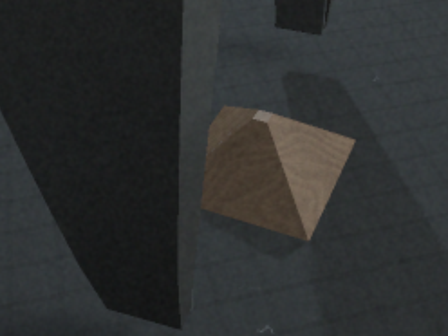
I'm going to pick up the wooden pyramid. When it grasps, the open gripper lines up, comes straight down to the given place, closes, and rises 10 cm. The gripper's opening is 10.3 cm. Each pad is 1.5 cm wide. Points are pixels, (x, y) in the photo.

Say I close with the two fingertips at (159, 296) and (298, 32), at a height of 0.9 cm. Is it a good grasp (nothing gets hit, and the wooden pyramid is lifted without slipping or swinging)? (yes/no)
no
